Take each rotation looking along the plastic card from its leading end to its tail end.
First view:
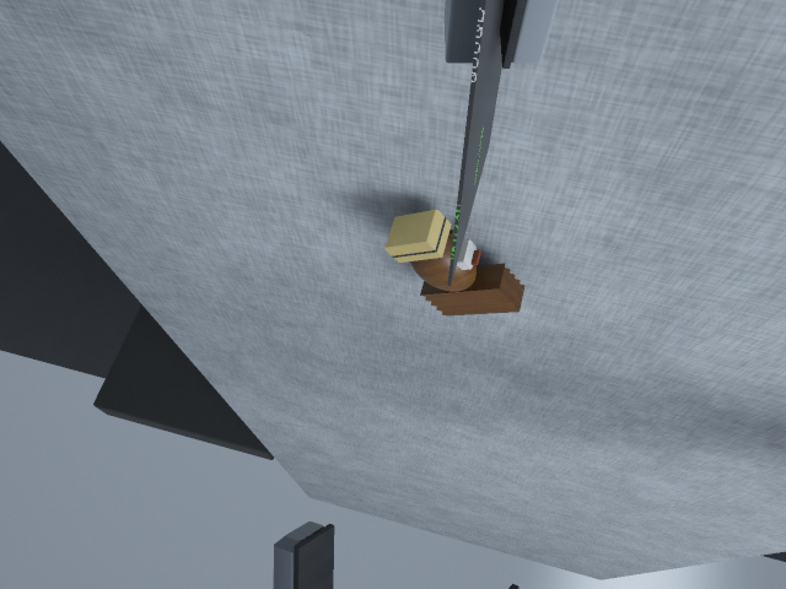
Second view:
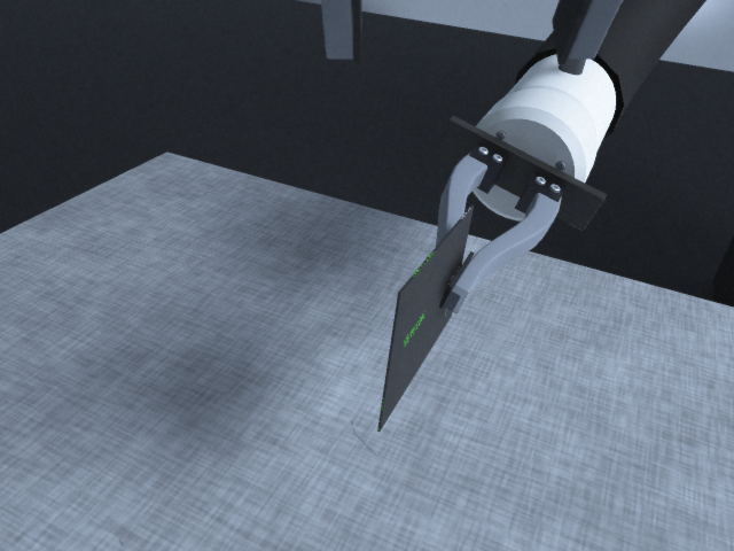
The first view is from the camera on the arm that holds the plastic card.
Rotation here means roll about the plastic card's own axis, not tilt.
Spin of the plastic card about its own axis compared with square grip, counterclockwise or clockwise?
Counterclockwise
